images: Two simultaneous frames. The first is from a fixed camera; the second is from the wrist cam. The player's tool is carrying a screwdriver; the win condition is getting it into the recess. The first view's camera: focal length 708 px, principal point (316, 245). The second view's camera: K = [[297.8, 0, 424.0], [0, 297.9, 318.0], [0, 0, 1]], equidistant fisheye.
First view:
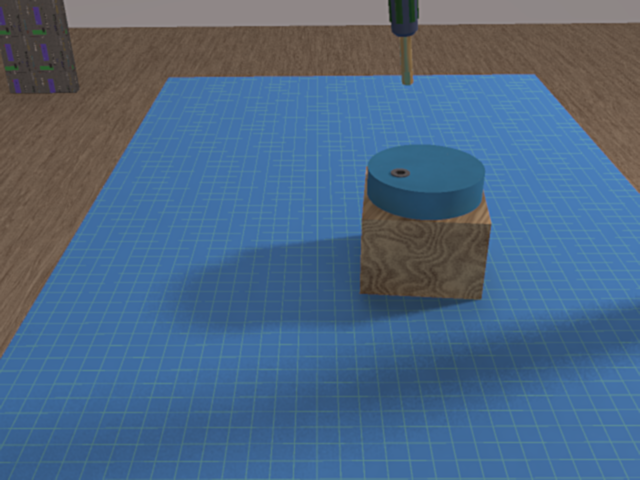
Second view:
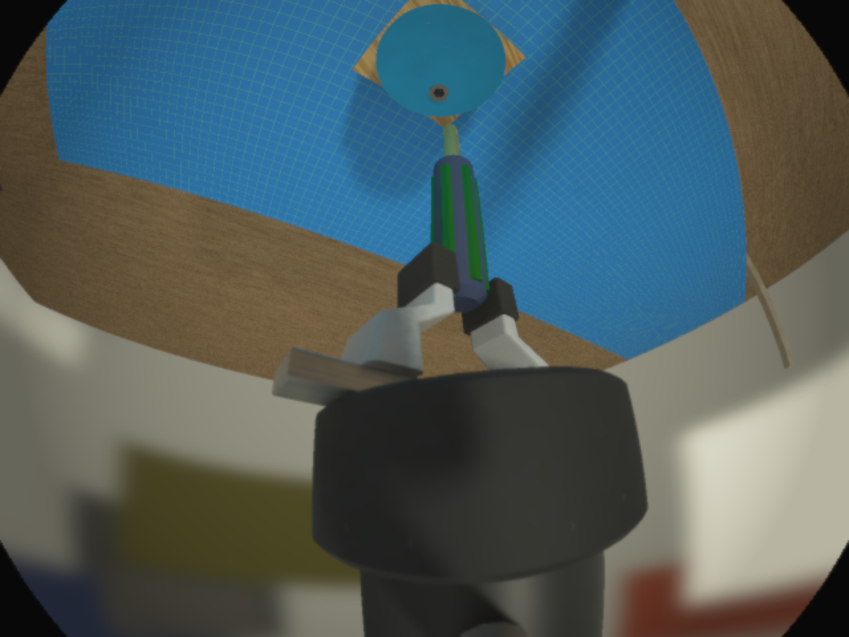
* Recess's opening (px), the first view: (400, 172)
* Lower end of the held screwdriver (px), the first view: (407, 84)
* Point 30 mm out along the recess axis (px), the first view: (402, 135)
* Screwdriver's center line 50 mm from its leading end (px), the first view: (403, 13)
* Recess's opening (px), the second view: (438, 93)
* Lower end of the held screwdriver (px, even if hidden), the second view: (450, 129)
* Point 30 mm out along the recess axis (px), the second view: (441, 106)
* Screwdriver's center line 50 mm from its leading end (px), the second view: (454, 186)
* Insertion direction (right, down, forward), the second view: [-0.02, -0.88, 0.48]
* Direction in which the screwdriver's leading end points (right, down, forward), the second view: [0.02, -0.92, 0.39]
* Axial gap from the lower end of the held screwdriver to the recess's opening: 70.2 mm
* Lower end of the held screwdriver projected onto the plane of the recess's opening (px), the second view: (441, 92)
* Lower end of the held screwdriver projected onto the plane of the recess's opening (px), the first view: (402, 173)

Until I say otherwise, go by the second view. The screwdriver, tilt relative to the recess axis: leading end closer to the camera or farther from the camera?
Closer

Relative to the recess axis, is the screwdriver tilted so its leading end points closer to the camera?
Yes

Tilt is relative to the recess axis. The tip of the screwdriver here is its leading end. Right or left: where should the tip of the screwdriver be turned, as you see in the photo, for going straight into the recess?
left

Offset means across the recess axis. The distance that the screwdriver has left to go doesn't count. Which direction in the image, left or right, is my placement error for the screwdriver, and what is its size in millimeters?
Right, 1.9 mm

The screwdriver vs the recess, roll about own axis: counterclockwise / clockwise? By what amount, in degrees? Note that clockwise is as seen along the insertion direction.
Hard to tell from this view: somewhere between 18° clockwise and 14° counterclockwise. I'd look again from closer, or from another side.

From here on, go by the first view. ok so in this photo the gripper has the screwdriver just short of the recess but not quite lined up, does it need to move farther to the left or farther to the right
farther to the left
